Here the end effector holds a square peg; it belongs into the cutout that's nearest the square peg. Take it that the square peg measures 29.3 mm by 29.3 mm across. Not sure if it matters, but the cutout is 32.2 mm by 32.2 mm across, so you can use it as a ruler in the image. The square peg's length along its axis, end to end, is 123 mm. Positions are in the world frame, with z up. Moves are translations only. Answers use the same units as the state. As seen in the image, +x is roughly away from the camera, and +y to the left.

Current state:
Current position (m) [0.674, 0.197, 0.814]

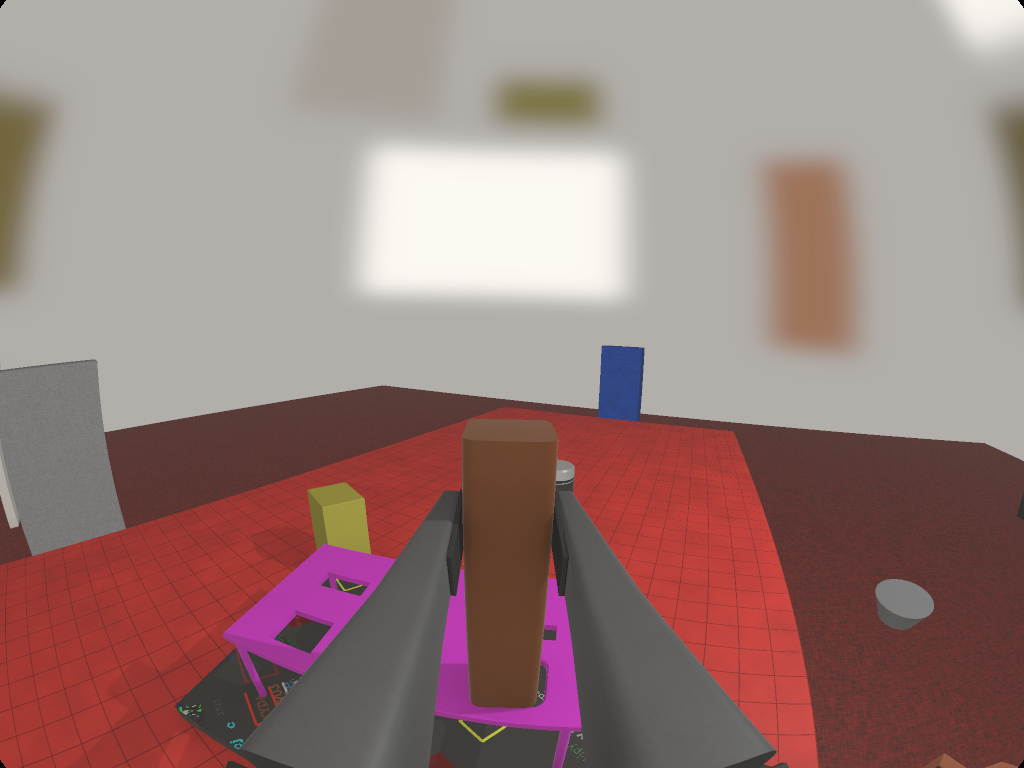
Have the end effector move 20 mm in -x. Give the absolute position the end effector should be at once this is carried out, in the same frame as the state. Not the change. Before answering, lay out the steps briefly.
Now at [0.674, 0.197, 0.814]
Move by [-0.020, 0.000, 0.000]
x: 0.674 - 0.020 = 0.654
y: 0.197 + 0.000 = 0.197
z: 0.814 + 0.000 = 0.814
Answer: [0.654, 0.197, 0.814]
